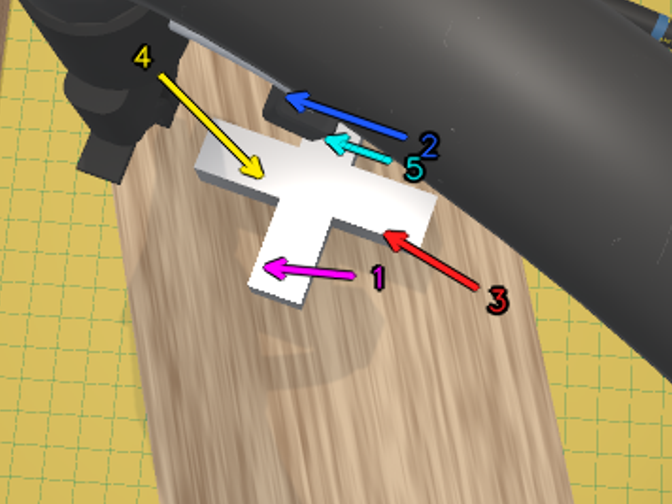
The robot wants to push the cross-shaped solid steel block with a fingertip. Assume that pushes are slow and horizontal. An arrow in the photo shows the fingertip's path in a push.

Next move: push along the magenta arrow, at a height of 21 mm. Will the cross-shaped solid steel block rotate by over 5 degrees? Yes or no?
Yes
